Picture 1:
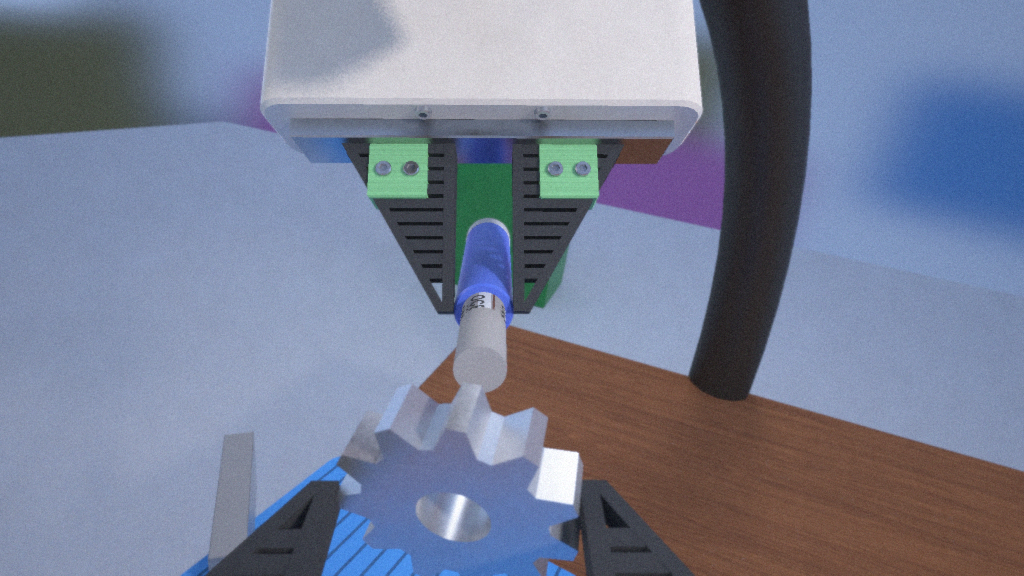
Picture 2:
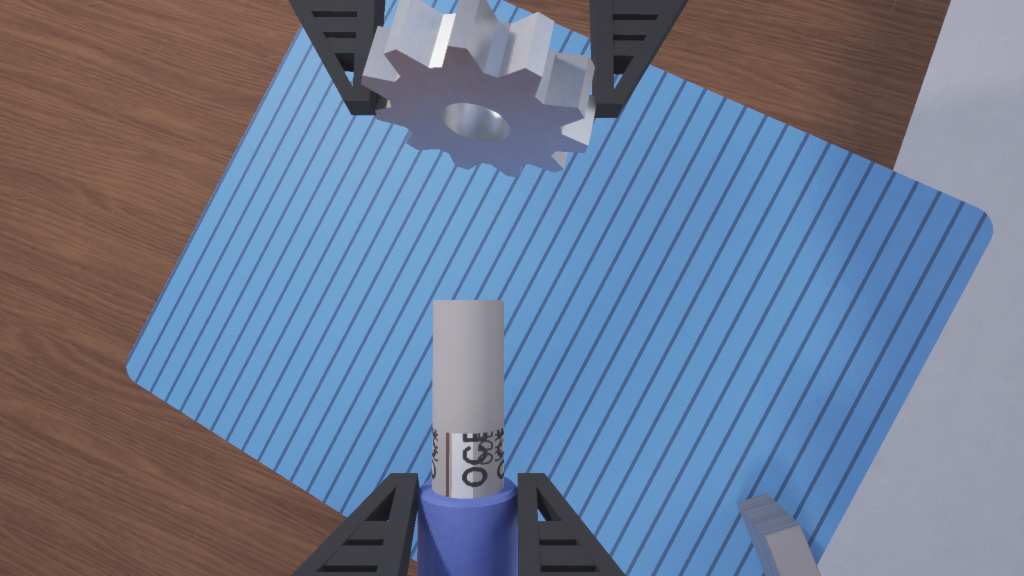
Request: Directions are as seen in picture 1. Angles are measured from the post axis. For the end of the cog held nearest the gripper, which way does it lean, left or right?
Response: left
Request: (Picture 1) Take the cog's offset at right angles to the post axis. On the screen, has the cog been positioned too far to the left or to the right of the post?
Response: It has been positioned too far to the left.
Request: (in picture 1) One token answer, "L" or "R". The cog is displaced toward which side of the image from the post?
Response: L
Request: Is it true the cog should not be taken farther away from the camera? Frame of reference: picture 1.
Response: Yes
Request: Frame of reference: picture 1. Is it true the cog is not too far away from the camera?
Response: No
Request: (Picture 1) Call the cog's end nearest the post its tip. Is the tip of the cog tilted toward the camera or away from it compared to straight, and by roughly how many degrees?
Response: Toward the camera, 11°
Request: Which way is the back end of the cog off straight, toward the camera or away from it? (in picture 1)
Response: Away from the camera, by 11°.
